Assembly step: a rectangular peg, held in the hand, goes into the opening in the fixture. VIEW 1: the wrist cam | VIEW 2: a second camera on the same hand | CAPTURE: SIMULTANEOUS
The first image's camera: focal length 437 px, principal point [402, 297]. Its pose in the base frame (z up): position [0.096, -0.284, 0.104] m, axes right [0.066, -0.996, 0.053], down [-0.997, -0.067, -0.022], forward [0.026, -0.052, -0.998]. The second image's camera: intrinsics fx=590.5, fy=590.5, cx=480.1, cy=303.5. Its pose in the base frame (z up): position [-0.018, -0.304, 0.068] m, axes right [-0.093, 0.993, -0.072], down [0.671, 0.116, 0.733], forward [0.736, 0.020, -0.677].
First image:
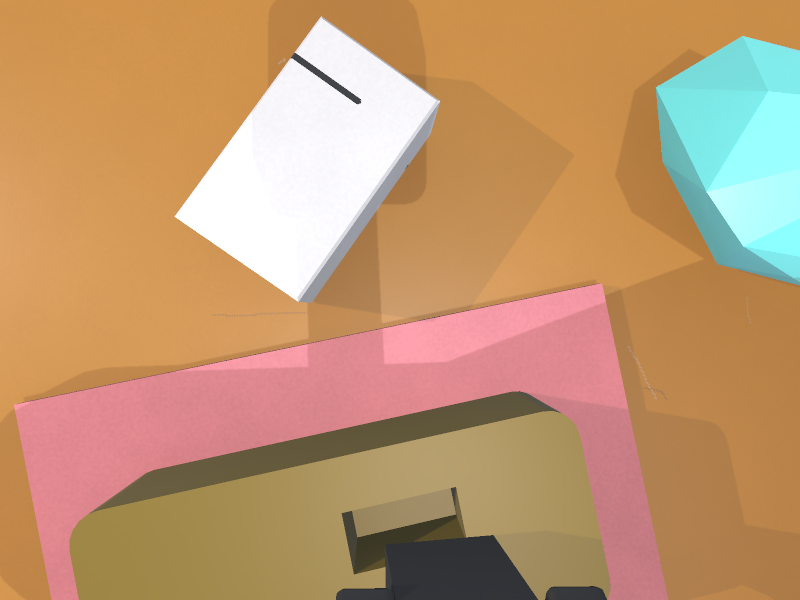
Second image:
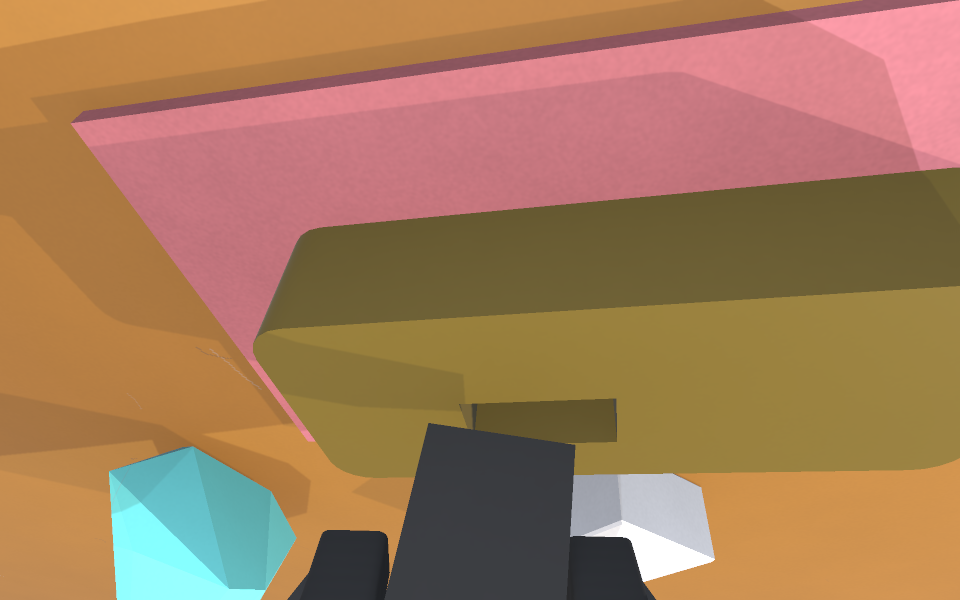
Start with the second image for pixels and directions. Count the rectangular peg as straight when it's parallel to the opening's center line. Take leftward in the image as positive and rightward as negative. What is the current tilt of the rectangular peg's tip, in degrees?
-5°

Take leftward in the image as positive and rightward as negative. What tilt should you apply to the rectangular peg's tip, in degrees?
5°

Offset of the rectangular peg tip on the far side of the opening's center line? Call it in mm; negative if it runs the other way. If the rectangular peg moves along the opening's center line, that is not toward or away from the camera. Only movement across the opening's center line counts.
-3.3

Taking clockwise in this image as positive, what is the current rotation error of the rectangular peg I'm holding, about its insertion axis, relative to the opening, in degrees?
+11°

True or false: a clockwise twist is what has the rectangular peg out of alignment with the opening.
True

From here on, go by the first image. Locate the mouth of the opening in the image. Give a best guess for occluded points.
[405, 530]

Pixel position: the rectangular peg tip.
[440, 565]

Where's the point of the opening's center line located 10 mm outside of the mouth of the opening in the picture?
[409, 561]

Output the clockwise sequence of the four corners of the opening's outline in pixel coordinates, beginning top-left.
[341, 513], [455, 486], [468, 547], [353, 574]

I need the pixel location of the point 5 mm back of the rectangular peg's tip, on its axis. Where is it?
[447, 583]

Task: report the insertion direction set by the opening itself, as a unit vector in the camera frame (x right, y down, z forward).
[-0.05, 0.02, 1.00]

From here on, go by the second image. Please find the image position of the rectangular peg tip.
[499, 450]

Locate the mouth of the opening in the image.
[540, 423]

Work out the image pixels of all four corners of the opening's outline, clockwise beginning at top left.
[458, 404], [616, 398], [617, 442], [473, 445]

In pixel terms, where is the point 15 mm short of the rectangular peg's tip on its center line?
[482, 565]

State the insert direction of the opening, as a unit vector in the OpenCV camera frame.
[0.07, -0.73, 0.68]

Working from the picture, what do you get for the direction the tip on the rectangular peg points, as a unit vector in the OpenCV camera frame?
[0.16, -0.74, 0.66]

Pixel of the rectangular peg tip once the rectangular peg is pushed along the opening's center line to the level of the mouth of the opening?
[502, 409]

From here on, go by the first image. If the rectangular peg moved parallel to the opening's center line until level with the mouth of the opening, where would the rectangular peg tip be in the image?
[435, 545]
